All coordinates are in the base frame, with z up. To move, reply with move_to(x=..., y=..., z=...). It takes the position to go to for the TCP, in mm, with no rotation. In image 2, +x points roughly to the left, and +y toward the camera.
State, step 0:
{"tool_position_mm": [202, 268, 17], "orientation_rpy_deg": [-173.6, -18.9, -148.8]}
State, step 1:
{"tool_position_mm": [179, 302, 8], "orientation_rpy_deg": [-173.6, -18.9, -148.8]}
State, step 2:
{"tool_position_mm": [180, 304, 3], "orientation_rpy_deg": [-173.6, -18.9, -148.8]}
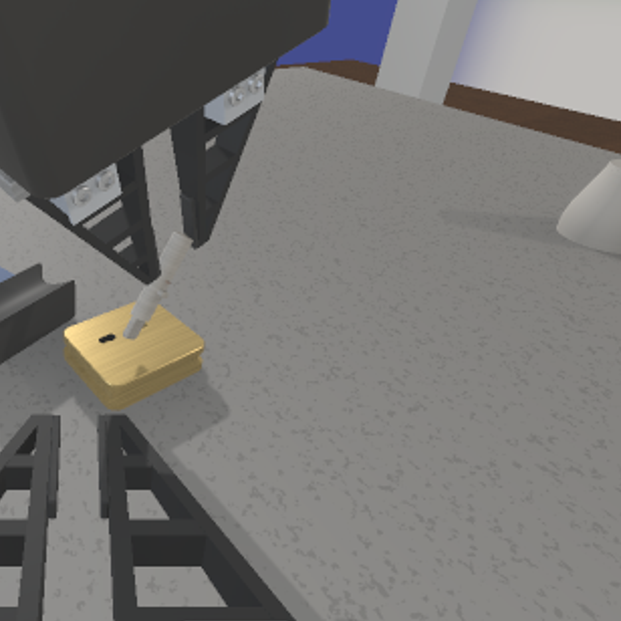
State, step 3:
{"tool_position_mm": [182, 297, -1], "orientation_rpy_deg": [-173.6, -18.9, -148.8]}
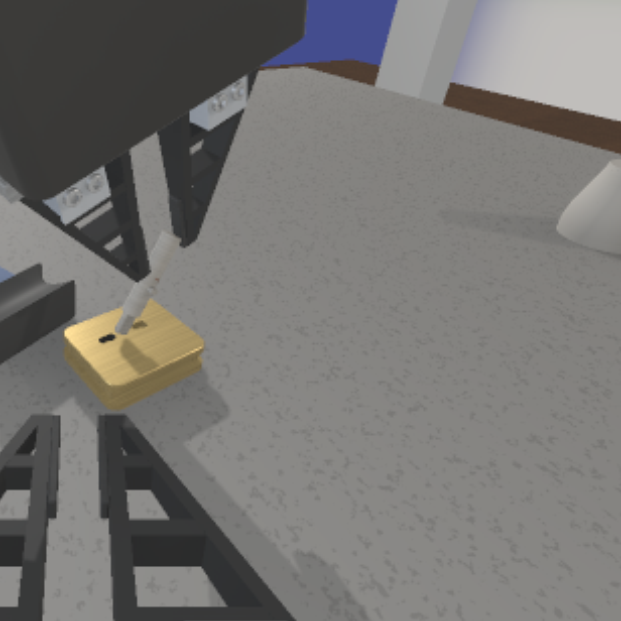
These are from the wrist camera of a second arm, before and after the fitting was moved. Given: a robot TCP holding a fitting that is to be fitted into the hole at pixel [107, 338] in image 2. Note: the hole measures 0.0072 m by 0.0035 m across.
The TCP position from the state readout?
[182, 297, -1]
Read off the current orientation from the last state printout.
[-173.6, -18.9, -148.8]
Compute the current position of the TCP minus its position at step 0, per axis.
[-20, 29, -18]
